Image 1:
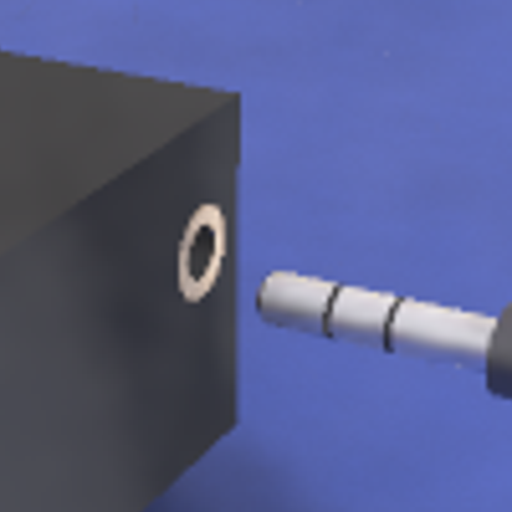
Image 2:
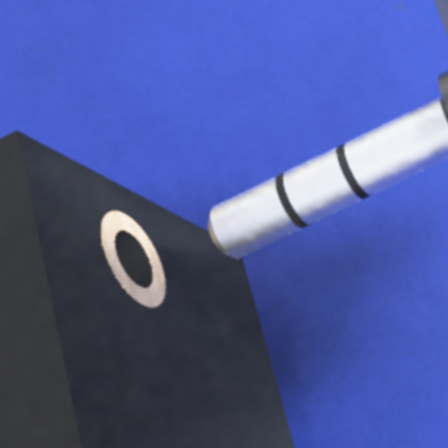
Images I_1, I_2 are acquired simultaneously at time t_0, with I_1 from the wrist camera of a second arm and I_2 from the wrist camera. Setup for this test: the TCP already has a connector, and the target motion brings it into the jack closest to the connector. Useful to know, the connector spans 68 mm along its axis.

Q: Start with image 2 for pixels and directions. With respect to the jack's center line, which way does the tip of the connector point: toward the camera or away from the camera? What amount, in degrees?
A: 0°
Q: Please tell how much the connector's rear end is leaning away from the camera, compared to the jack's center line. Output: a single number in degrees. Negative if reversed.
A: 0
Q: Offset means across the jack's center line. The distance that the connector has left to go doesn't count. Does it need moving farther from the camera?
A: No.
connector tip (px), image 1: (264, 296)
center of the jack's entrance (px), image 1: (201, 252)
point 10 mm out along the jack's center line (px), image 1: (277, 269)
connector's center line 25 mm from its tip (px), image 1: (462, 340)
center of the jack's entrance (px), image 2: (133, 259)
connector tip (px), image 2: (219, 236)
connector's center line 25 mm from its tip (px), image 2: (420, 139)
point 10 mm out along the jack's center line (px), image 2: (214, 220)
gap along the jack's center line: 8.4 mm
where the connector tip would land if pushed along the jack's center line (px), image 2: (153, 267)
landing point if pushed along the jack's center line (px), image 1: (201, 281)
